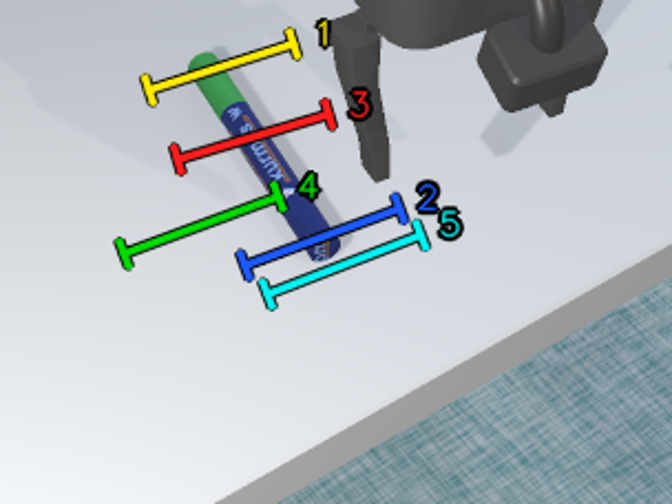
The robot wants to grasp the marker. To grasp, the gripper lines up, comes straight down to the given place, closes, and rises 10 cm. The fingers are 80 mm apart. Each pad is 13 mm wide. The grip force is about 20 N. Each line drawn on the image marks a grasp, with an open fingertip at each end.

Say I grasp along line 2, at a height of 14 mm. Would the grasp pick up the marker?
No.
